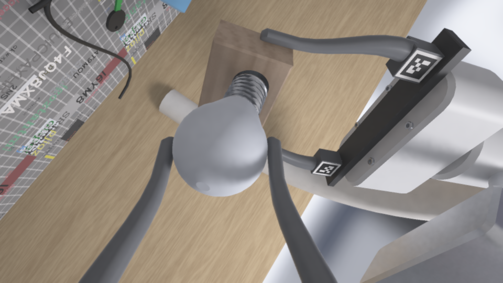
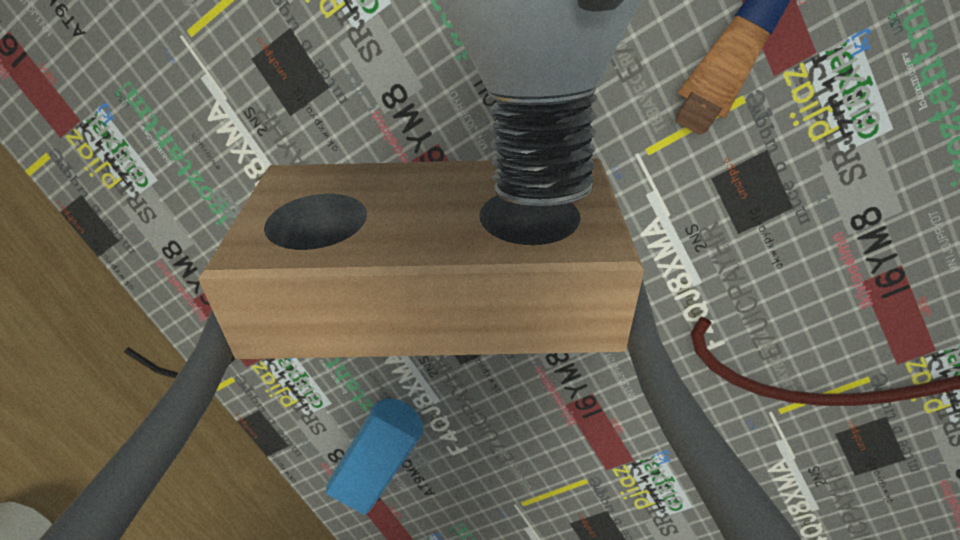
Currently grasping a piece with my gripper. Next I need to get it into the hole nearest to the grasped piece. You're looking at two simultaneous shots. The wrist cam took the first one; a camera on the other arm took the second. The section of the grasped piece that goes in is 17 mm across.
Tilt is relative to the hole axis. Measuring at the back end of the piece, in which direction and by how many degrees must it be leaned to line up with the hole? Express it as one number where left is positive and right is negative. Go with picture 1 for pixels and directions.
-10.1°
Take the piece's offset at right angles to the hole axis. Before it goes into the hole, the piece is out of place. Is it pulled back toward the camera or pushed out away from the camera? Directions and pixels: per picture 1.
Pulled back
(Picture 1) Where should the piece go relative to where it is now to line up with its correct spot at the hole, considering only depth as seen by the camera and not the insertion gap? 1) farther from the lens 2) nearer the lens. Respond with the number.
1
